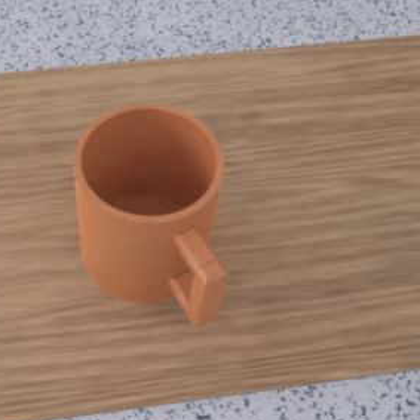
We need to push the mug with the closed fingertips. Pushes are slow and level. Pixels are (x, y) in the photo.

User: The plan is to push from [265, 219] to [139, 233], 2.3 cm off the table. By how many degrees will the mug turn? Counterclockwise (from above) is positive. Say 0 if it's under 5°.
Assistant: 0
